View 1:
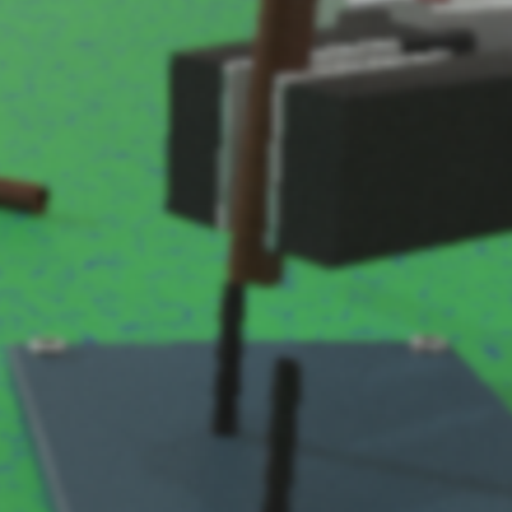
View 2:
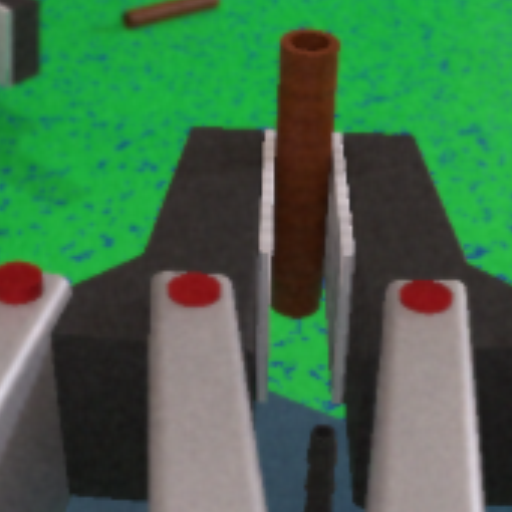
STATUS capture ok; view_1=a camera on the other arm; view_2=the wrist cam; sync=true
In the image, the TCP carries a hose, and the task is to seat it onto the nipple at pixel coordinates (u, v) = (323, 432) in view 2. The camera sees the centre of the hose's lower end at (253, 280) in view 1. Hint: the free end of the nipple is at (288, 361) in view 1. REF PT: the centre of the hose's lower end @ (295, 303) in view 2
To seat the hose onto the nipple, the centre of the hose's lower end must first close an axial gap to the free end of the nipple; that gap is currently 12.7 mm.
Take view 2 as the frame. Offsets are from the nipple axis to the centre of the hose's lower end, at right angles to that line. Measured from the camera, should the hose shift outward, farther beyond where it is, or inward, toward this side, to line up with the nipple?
Inward
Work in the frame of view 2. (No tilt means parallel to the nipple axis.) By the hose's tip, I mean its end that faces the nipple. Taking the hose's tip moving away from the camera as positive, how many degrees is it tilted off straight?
5°
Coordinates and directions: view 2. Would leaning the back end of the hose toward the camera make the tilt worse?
Yes
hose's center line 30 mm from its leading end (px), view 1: (287, 11)
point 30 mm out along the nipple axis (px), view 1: (306, 110)
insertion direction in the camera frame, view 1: [-0.03, 0.92, 0.38]
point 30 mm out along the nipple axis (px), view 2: (337, 232)
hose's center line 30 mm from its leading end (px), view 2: (306, 98)
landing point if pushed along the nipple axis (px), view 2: (291, 379)
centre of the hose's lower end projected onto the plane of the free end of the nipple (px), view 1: (246, 388)
